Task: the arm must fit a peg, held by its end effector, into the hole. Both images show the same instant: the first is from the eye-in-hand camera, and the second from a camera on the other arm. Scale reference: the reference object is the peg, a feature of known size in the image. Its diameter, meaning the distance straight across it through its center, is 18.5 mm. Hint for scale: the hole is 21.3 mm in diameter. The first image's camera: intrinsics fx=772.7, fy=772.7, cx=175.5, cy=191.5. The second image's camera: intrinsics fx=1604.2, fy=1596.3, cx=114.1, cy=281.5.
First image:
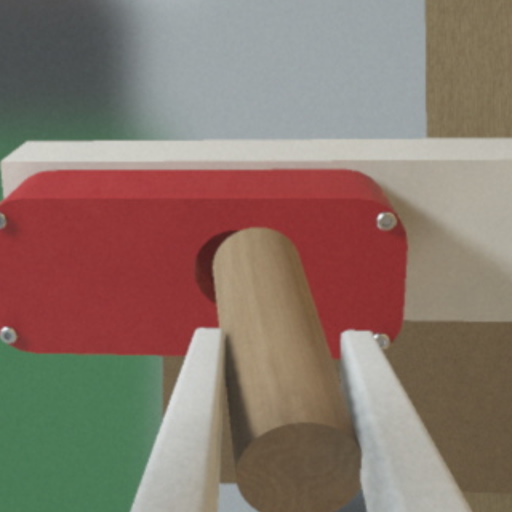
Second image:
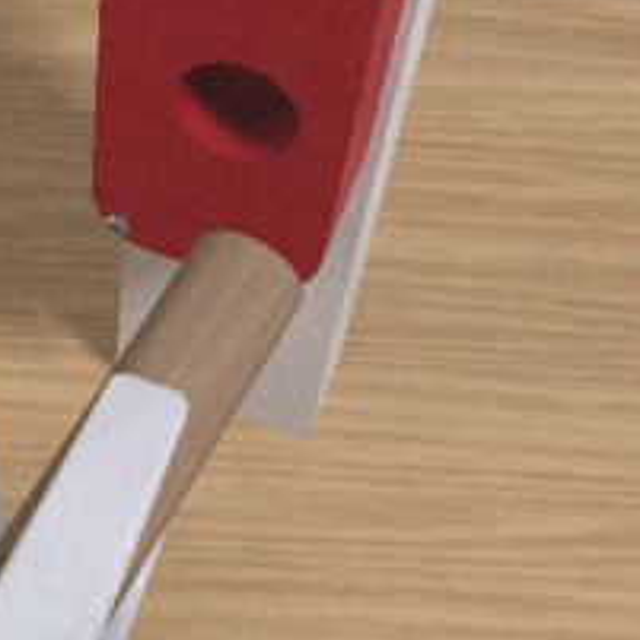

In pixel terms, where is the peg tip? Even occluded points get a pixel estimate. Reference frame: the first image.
(256, 266)
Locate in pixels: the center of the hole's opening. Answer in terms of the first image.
(236, 270)
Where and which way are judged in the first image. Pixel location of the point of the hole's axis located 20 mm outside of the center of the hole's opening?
(235, 303)
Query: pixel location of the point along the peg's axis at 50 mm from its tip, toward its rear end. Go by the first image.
(290, 427)
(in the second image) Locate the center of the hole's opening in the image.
(235, 113)
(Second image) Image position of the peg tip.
(248, 272)
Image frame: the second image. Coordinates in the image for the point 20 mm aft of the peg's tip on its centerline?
(185, 372)
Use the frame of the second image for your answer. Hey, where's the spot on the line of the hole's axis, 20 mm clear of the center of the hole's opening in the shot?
(193, 200)
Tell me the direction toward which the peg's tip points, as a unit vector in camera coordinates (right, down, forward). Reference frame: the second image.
[0.50, -0.73, 0.47]
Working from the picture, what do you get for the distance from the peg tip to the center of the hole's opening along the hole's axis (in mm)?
26.3 mm
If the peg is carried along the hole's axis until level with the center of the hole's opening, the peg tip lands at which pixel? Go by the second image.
(300, 154)
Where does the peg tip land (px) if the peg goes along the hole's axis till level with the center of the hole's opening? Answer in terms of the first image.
(255, 227)
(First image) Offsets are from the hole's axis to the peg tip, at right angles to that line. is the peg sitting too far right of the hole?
yes
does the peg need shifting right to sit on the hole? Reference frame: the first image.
no
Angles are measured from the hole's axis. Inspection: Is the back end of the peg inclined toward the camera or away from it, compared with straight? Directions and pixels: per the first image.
The back end is inclined 8° away from the camera.
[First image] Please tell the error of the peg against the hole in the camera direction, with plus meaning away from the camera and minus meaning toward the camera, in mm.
-11.6 mm
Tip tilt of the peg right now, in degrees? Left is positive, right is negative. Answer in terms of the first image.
+6°
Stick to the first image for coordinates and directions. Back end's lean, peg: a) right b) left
a
